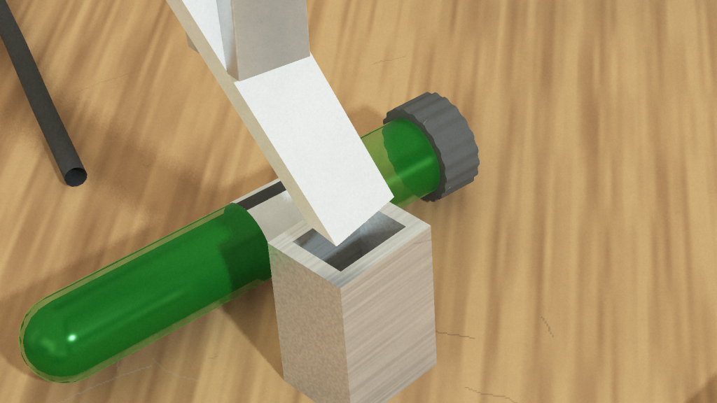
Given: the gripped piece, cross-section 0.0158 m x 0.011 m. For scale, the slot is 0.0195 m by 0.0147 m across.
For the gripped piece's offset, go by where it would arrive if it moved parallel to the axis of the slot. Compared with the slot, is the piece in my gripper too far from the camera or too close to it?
It's too close to the camera.

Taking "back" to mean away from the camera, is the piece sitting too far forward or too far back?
too far forward

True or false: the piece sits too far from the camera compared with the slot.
False

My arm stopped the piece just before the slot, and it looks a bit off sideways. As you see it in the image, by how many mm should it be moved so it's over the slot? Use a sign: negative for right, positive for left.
+1.0 mm

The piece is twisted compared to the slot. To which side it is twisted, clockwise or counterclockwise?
Clockwise

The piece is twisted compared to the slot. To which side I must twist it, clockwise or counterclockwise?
Counterclockwise

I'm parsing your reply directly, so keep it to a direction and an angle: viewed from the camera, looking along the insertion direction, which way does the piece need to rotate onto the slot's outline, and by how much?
counterclockwise 10°

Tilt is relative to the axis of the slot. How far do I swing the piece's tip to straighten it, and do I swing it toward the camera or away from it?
4°, toward the camera

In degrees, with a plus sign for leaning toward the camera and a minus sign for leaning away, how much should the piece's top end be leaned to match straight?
-4°

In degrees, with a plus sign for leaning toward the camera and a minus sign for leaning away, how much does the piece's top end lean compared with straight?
+4°

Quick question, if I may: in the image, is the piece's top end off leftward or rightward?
It is off 20° leftward.

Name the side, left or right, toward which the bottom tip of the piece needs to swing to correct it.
left

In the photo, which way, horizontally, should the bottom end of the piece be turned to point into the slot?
Left
